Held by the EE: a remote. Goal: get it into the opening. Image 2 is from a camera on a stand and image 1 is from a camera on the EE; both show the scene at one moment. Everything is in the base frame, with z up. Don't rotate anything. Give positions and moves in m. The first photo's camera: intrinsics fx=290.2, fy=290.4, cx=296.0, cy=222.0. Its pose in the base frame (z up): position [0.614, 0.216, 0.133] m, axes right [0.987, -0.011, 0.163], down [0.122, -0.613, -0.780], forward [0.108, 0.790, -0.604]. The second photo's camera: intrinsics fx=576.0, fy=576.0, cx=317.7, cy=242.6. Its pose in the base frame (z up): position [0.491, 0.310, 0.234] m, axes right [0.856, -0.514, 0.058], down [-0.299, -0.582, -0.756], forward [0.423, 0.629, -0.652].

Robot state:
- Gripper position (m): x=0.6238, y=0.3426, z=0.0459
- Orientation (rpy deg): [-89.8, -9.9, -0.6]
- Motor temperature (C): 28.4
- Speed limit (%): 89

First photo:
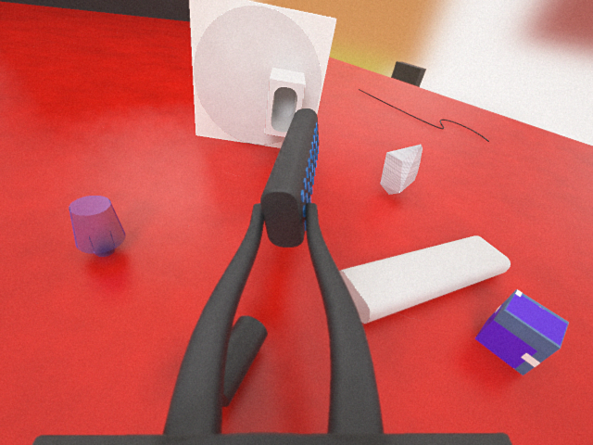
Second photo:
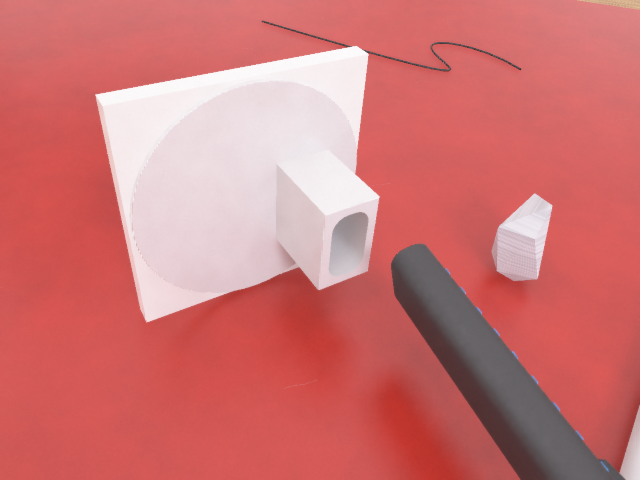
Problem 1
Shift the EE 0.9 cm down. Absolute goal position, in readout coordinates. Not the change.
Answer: x=0.6238, y=0.3426, z=0.0369
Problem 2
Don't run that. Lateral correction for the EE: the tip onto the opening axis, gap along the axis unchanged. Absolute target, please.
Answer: x=0.6033, y=0.3426, z=0.0523
